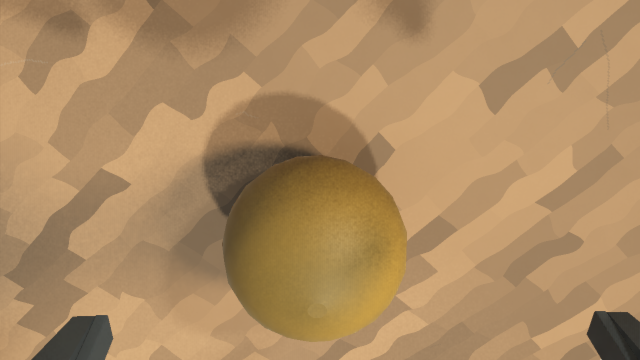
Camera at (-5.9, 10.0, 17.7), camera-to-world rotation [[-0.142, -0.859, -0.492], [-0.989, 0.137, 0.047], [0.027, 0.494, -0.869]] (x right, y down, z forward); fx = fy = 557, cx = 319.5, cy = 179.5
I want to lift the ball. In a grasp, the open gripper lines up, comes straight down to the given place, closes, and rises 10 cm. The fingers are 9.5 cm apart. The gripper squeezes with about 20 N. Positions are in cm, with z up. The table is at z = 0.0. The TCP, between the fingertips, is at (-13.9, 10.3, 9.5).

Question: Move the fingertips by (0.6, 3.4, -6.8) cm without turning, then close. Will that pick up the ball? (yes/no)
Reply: no
